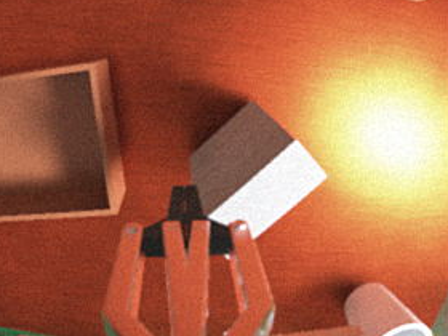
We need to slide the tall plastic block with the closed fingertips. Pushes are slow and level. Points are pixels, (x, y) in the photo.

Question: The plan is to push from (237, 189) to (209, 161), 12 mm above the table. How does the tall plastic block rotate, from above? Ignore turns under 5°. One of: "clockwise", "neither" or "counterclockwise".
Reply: clockwise
